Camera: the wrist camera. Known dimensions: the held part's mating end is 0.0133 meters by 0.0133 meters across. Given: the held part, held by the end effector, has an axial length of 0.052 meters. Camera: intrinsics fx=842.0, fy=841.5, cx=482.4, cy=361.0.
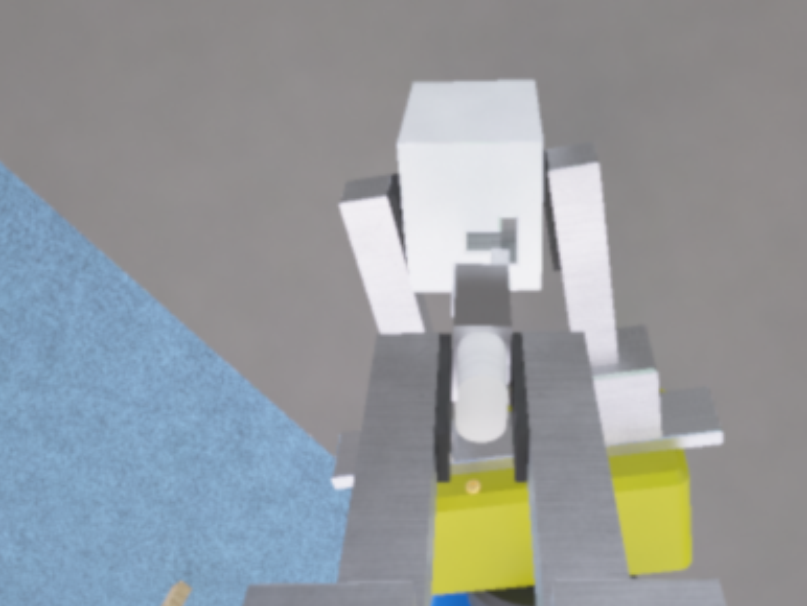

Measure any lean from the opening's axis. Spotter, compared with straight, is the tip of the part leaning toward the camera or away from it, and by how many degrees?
Toward the camera, 2°
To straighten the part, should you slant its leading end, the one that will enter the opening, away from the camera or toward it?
away
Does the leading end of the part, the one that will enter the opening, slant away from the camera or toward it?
toward
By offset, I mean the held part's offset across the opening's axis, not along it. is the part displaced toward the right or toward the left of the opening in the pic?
toward the left
